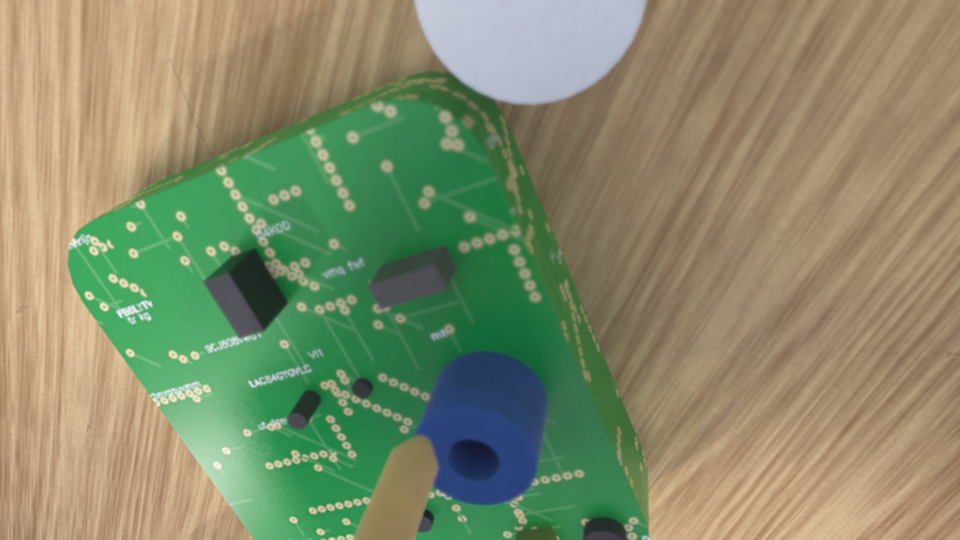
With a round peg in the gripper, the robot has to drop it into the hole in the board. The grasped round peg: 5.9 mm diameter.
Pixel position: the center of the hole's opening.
(473, 460)
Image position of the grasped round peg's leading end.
(421, 442)
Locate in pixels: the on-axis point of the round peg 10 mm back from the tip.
(397, 504)
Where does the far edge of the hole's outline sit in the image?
(466, 478)
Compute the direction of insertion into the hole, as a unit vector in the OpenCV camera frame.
[0.19, -0.46, 0.87]
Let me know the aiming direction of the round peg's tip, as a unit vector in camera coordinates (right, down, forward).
[0.19, -0.46, 0.87]
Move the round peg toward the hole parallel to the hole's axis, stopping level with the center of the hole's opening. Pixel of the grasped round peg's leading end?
(427, 428)
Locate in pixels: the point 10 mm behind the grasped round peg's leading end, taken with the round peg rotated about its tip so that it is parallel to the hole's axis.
(397, 504)
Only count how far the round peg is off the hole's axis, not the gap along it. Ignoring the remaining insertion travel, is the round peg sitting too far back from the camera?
No.
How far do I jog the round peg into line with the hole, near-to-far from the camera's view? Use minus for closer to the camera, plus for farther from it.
+2.5 mm
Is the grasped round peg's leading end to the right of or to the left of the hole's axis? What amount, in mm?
Left, 6.8 mm
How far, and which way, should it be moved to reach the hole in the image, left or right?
6.8 mm right
